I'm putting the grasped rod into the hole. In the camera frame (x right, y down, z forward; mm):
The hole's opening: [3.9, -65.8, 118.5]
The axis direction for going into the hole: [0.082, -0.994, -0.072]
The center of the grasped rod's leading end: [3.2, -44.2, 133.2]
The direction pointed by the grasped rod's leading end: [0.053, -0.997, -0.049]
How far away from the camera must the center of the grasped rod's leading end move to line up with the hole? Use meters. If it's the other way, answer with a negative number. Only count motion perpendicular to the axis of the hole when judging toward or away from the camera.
-0.0131

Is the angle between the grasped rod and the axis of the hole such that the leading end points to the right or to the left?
left

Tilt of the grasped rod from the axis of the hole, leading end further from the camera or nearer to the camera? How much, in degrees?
1 degree further

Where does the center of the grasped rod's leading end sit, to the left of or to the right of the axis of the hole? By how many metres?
0.0012 m right
